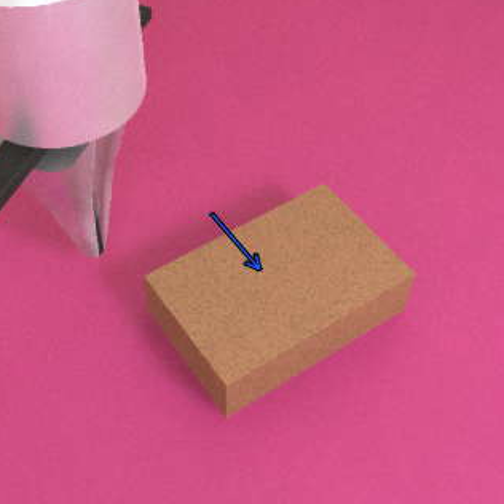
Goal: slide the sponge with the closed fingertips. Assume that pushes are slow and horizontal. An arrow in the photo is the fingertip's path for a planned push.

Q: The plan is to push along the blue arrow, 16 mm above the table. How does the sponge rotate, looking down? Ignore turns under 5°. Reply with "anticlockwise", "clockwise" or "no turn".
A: no turn
